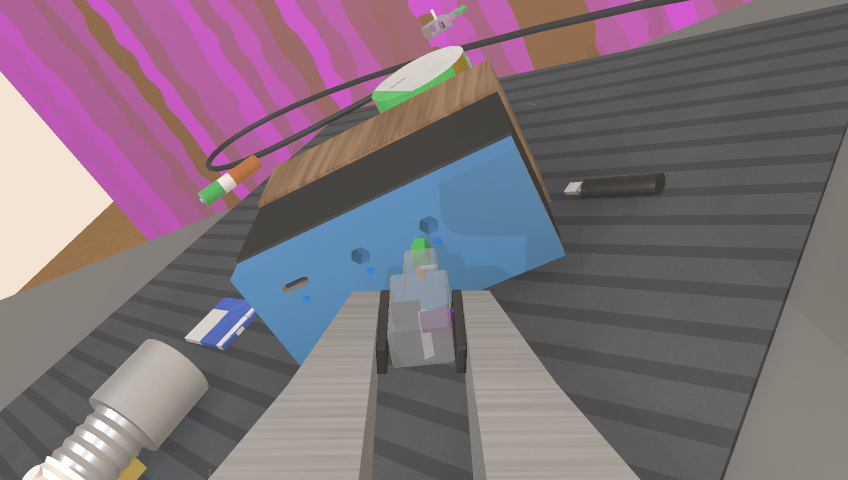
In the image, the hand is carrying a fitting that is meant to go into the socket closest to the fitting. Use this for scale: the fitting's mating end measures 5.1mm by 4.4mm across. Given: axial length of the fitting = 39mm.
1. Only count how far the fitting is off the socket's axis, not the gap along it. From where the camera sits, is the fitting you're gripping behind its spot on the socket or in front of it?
Behind
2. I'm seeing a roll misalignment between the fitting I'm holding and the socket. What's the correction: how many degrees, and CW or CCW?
20° CCW
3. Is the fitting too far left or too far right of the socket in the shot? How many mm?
Left, 2.3 mm
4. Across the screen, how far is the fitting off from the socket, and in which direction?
2.3 mm to the left
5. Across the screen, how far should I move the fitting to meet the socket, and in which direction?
2.3 mm to the right
